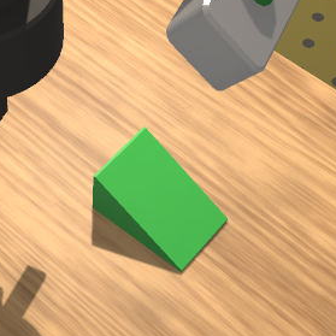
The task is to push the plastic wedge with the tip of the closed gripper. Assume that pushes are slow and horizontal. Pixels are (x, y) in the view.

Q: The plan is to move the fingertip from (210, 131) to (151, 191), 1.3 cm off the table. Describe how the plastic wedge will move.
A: It slides along with almost no turn.
